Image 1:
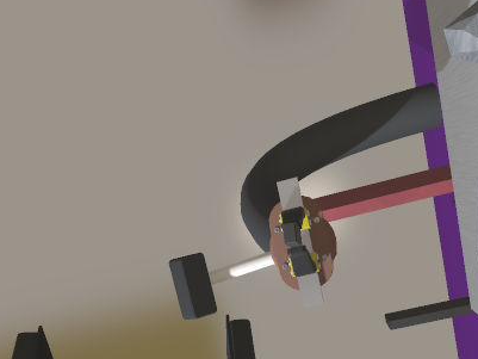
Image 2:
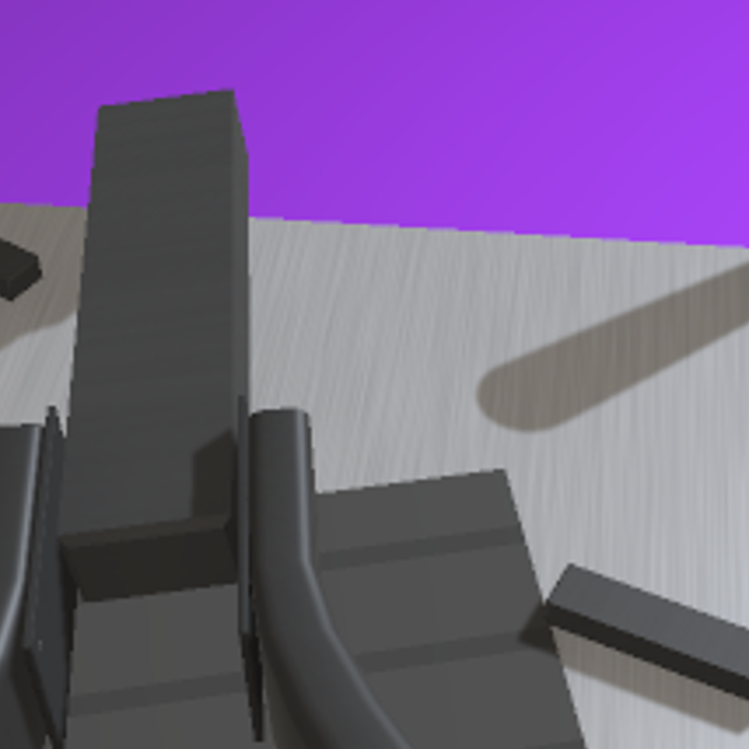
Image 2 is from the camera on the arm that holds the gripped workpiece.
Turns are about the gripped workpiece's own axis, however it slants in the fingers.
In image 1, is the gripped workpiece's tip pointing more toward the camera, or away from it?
toward

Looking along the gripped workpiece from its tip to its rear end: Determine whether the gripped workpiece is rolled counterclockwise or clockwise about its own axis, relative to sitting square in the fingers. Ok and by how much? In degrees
clockwise, 6 deg

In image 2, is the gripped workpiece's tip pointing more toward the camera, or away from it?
away

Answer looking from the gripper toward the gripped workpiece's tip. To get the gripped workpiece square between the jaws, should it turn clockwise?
yes
